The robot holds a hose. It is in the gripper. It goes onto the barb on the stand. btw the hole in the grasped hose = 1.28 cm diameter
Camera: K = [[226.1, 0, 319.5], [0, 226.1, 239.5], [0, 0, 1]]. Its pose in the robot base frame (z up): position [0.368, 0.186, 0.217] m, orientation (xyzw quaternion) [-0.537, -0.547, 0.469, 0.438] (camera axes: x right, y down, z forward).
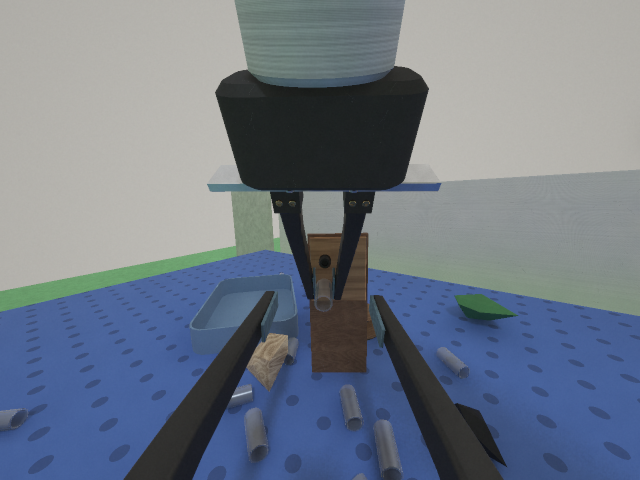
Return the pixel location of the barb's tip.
(324, 263)

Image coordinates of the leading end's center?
(324, 285)

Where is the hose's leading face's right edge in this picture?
(332, 286)

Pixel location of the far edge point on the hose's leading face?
(323, 292)

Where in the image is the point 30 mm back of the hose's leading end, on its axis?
(323, 300)

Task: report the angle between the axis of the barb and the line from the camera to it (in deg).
16 degrees

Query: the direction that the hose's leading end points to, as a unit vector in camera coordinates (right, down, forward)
[0.04, -0.25, 0.97]

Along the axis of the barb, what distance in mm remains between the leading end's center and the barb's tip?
Can't tell exactly at this size: roughly 0 to 12 mm. A closer look would settle it.

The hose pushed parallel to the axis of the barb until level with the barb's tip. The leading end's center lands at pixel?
(324, 285)

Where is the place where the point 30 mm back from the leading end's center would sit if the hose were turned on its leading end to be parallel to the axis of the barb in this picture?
(323, 298)

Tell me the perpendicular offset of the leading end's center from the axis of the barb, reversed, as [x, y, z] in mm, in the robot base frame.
[0.0, 1.0, 22.9]

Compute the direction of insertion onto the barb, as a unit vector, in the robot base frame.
[-1.00, 0.00, 0.00]

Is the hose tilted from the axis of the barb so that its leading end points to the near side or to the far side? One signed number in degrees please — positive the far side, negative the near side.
-4

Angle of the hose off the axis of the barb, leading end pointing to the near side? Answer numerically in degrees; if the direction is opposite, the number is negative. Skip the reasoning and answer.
+4

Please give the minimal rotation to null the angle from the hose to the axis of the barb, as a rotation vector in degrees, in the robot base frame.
[0, -4, 0]

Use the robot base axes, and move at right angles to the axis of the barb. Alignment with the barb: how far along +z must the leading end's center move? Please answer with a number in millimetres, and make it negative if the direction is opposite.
+22.9

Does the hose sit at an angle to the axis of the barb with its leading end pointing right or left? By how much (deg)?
0 degrees

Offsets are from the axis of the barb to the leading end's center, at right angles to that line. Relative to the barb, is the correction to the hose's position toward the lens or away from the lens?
Toward the lens

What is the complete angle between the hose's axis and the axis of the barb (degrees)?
4 degrees
